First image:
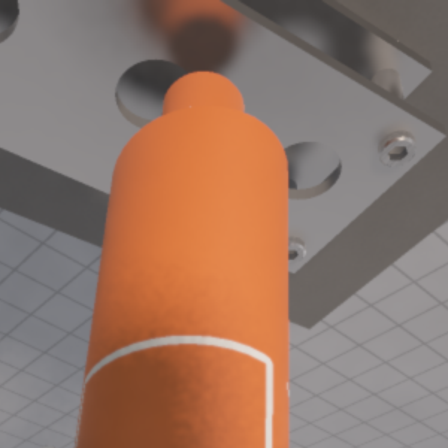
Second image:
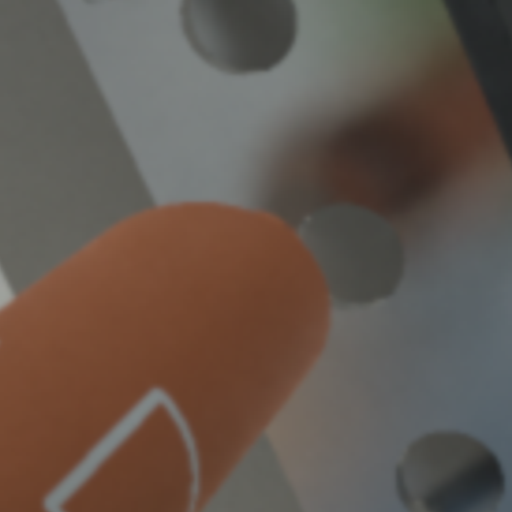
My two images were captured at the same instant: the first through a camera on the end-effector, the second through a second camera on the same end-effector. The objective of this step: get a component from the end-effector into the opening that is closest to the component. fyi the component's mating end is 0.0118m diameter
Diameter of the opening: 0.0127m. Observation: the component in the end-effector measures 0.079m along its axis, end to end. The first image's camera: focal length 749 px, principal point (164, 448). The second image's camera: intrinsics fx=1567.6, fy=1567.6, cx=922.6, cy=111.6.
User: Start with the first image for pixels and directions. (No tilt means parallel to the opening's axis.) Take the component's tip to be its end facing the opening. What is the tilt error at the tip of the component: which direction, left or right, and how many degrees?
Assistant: Right, 3°
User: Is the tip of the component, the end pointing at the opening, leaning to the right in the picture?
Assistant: Yes
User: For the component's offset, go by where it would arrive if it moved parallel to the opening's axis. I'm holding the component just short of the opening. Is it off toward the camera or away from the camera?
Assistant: It's off toward the camera.
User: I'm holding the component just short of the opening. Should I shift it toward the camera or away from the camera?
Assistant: I should shift it away from the camera.
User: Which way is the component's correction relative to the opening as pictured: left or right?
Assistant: Left
